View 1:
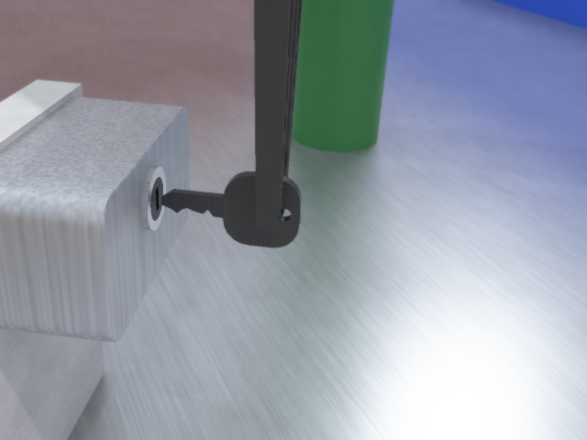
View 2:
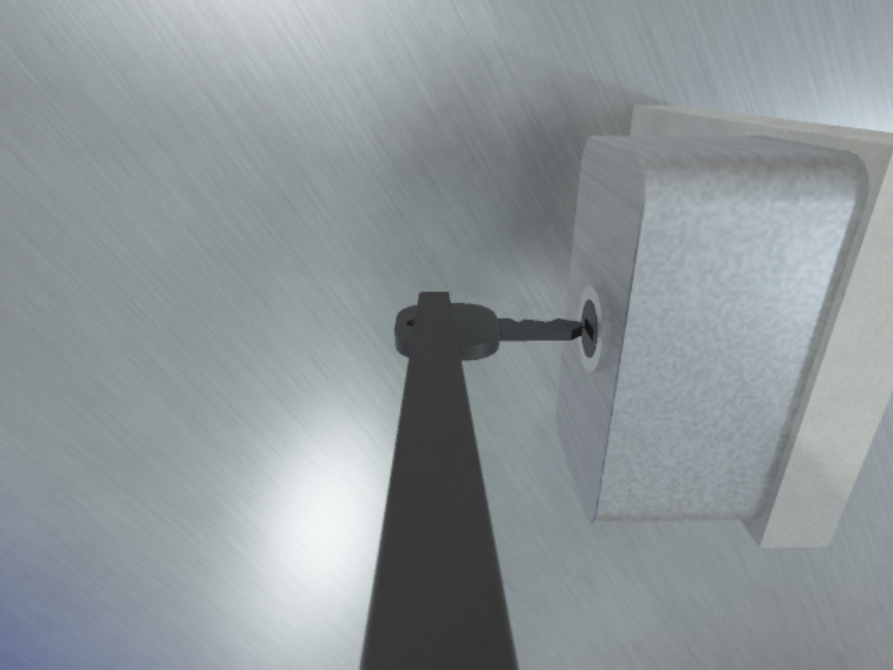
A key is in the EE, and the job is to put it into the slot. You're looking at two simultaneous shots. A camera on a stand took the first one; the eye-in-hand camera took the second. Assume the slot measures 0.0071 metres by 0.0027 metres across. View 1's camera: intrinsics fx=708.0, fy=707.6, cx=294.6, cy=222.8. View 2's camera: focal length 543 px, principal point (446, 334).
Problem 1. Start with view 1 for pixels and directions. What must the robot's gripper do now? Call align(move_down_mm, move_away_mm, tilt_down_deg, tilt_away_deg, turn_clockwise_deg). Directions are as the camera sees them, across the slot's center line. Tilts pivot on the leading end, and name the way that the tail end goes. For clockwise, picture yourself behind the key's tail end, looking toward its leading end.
align(-0.1, -0.1, 0, 0, 0)
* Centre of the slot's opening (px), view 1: (157, 198)
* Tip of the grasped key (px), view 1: (162, 199)
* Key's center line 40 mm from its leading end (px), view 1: (299, 214)
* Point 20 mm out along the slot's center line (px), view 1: (225, 206)
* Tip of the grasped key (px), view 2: (581, 328)
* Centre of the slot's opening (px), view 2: (589, 328)
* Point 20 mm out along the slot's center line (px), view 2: (496, 329)
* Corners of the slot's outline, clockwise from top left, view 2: (585, 316), (594, 330), (592, 341), (584, 327)
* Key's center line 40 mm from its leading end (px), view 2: (396, 330)
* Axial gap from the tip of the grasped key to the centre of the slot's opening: 1.6 mm
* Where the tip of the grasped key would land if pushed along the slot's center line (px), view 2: (588, 328)
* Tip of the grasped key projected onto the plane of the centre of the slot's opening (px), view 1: (157, 199)
